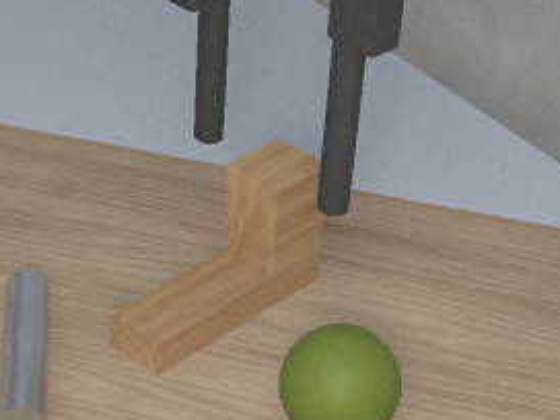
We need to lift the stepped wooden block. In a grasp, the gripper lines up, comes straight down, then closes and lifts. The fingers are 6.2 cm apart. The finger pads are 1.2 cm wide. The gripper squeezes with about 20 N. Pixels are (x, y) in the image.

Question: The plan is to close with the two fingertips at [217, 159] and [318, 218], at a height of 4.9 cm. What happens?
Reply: It's held firmly, and lifts cleanly.
